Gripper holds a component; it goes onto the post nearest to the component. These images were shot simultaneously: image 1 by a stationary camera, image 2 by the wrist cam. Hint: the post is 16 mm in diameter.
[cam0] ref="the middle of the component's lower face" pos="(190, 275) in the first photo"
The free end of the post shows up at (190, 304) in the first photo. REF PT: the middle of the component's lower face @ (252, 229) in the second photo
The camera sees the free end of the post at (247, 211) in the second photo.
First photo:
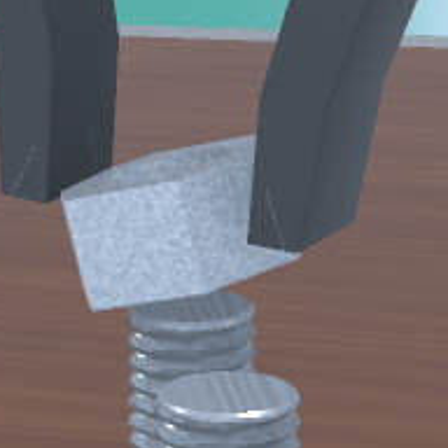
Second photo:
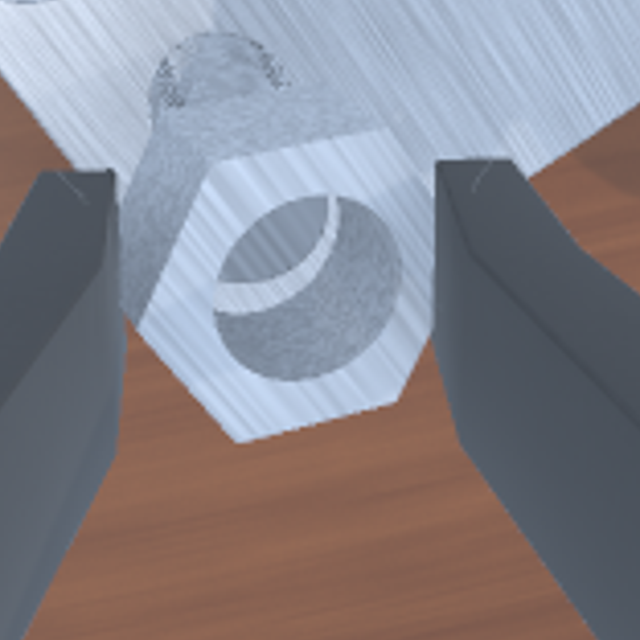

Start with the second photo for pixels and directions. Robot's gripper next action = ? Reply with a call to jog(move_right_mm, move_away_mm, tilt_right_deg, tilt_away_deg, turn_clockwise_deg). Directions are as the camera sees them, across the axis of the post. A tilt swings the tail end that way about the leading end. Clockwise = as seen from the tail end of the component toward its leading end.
jog(-0.1, -0.1, -14, -2, 0)
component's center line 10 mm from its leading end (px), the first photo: (171, 195)
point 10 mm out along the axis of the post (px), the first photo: (190, 224)
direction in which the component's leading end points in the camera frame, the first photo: [0.25, 0.94, 0.24]
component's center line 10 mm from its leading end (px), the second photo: (293, 273)
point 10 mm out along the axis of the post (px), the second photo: (259, 258)
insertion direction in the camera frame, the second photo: [-0.11, -0.35, 0.93]
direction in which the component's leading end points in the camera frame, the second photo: [-0.35, -0.31, 0.88]
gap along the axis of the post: 3.6 mm
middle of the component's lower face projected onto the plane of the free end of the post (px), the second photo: (248, 212)
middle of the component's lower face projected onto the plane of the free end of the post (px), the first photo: (190, 304)
